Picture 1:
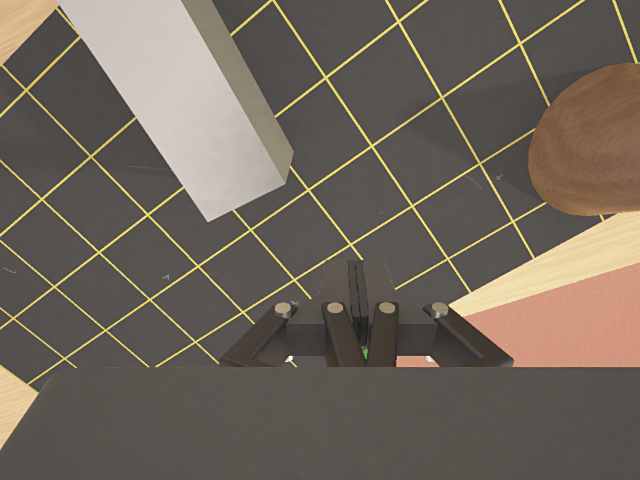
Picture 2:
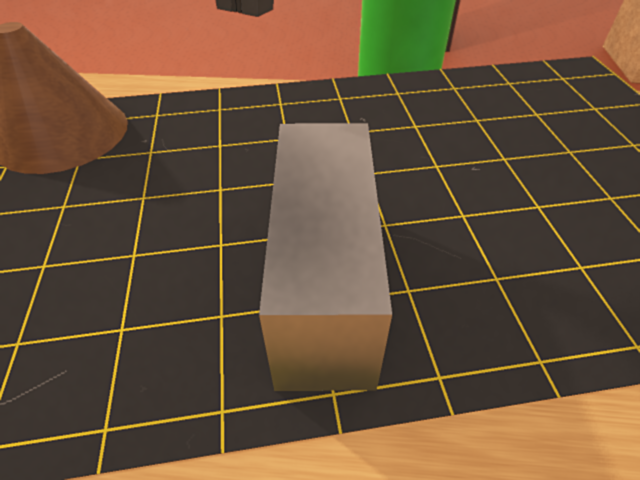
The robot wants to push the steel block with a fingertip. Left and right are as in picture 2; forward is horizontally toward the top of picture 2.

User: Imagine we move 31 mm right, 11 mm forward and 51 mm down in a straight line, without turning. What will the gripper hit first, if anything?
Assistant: Nothing
